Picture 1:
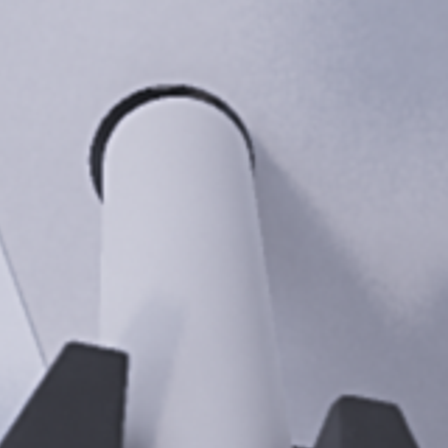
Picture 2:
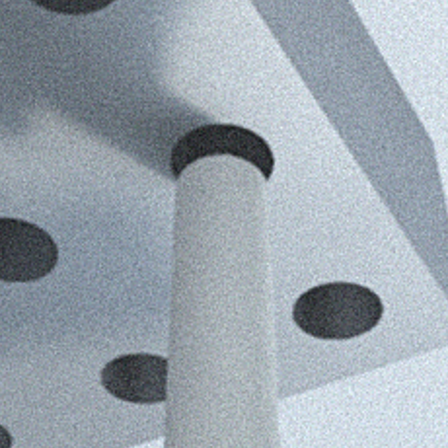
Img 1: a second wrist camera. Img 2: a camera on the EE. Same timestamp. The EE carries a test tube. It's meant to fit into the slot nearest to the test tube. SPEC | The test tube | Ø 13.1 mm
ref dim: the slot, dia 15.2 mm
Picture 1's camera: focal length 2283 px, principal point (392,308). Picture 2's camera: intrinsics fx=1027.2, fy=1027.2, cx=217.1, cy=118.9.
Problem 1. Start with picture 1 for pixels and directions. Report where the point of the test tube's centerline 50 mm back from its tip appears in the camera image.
(191,400)
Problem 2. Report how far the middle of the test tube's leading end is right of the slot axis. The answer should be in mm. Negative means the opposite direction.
+0.4
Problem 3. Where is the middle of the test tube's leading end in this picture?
(176,163)
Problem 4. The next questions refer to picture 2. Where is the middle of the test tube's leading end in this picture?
(221,185)
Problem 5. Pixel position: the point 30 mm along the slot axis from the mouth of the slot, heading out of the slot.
(220,329)
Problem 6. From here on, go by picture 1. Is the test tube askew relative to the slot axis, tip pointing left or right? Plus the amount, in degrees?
right, 1°
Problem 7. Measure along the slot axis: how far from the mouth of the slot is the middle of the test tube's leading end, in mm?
3.4 mm
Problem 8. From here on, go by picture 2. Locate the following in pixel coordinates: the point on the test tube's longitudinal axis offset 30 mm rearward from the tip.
(221,357)
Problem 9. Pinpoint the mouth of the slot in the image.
(222,163)
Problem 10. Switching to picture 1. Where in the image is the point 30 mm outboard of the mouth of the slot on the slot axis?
(182,288)
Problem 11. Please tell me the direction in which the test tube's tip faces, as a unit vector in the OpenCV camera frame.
[-0.11, -0.39, 0.92]
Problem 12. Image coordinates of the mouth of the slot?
(171,162)
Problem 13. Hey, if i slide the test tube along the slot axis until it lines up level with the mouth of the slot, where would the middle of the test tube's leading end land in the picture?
(175,151)
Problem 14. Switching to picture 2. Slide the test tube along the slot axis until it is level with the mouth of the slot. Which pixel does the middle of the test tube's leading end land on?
(221,168)
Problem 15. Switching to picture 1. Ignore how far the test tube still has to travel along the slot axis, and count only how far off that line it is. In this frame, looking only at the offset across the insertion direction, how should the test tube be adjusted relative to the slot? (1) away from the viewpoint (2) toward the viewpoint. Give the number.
1
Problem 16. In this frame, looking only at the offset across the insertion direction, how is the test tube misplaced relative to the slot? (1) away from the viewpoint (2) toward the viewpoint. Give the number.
2
